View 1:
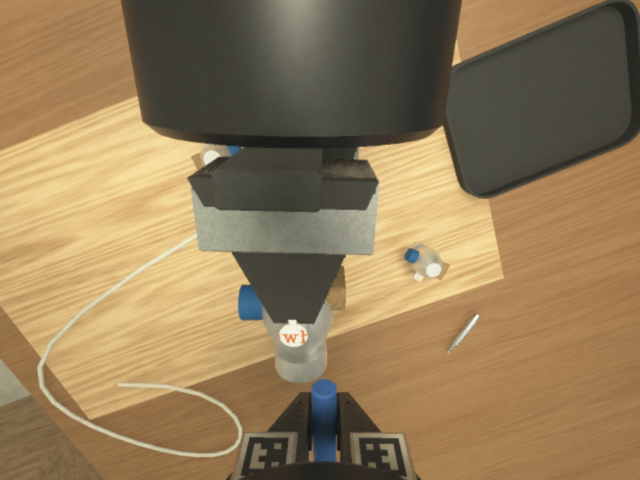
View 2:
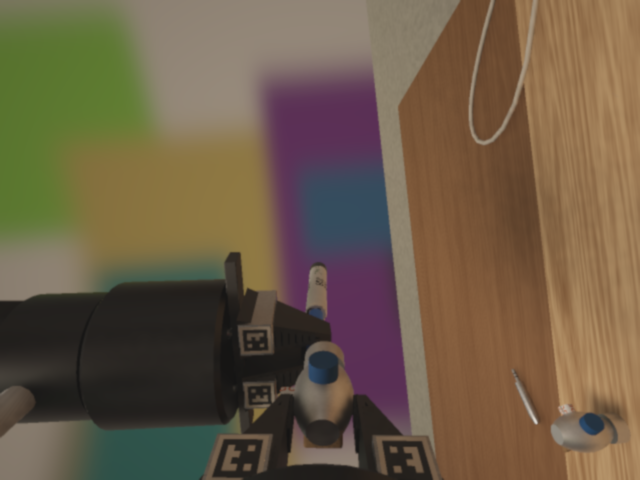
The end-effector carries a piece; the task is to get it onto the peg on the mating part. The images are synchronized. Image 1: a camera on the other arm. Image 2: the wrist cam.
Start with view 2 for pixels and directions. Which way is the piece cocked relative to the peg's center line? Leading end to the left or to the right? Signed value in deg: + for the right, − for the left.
1
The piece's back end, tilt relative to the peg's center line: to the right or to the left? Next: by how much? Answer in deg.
left, 1 degree
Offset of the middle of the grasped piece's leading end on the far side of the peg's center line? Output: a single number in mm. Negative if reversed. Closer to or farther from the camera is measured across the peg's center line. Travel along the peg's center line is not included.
-8.6
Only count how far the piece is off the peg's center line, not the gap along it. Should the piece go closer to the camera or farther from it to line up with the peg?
Farther
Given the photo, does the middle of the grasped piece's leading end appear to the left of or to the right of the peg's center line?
right
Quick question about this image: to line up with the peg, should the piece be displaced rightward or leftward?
It should be displaced leftward.
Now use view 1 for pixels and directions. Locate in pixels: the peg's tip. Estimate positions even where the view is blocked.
(323, 387)
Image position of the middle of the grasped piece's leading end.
(301, 363)
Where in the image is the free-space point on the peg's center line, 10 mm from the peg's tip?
(323, 365)
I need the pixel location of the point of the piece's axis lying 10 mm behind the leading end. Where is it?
(300, 342)
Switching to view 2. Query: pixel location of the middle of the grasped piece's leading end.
(324, 357)
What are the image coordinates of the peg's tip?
(313, 364)
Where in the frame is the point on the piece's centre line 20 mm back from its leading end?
(323, 386)
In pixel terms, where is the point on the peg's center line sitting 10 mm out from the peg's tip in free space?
(312, 377)
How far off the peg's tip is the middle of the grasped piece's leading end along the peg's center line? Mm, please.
5.6 mm
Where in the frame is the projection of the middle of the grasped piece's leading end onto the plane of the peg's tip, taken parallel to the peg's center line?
(324, 350)
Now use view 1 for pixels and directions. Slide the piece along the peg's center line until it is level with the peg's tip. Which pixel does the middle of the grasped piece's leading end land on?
(301, 375)
